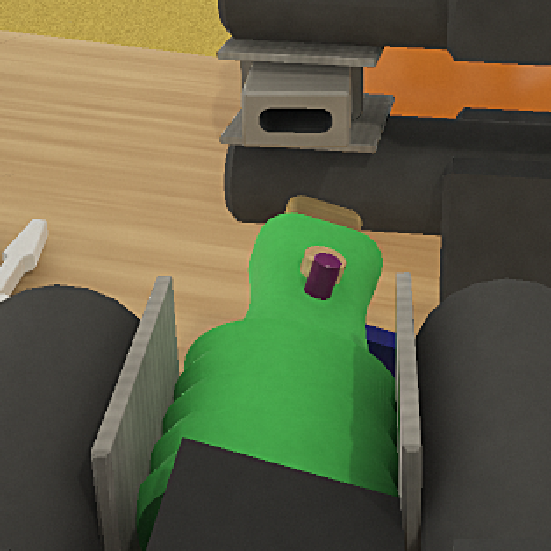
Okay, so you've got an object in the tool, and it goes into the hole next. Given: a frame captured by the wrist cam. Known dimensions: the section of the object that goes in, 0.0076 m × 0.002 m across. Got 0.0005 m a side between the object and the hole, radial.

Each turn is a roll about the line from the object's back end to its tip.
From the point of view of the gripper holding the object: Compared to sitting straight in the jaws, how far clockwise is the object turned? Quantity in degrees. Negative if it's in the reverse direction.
18.3

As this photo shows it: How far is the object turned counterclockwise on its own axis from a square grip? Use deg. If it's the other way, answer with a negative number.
-18.3

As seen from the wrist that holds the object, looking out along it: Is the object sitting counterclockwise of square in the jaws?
no
